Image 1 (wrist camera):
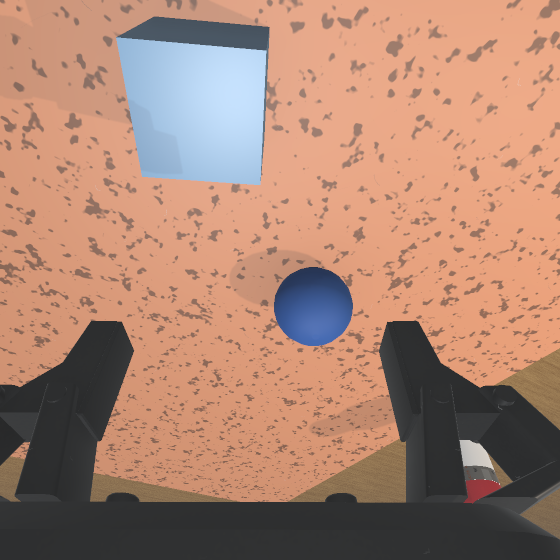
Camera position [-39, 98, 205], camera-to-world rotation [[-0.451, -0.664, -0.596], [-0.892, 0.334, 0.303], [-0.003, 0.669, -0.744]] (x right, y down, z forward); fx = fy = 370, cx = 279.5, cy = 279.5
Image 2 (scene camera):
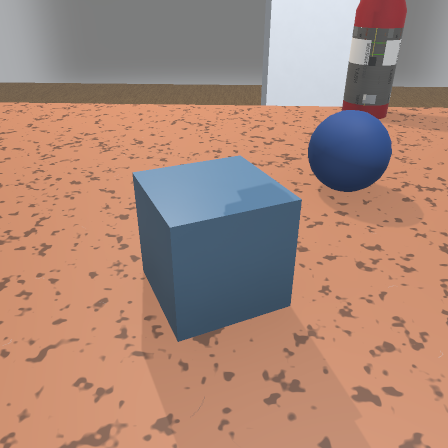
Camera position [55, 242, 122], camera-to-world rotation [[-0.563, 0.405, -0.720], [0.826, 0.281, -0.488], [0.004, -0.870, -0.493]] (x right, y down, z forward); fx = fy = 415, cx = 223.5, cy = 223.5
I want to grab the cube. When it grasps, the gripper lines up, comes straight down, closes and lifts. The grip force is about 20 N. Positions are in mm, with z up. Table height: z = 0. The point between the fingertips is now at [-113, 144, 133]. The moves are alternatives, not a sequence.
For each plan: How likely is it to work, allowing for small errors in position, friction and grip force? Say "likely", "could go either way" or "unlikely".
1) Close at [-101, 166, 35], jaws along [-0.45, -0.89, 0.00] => unlikely
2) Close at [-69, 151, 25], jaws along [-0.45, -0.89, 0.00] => likely
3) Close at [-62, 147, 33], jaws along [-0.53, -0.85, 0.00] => likely
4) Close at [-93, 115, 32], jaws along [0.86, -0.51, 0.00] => unlikely
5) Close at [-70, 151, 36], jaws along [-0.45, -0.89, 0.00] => likely
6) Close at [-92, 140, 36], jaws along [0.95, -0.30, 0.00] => unlikely
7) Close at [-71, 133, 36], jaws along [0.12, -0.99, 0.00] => unlikely
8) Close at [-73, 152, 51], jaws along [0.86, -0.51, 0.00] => could go either way
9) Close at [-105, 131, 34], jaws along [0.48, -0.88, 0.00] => unlikely
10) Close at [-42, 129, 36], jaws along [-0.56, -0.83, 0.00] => unlikely
